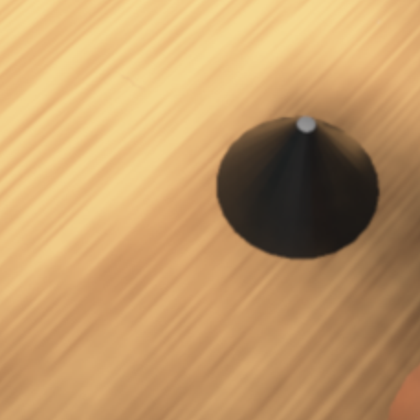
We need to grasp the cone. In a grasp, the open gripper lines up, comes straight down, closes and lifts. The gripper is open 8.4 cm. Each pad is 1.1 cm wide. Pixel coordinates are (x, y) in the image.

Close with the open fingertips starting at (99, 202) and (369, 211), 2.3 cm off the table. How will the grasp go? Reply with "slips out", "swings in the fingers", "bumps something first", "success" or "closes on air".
closes on air
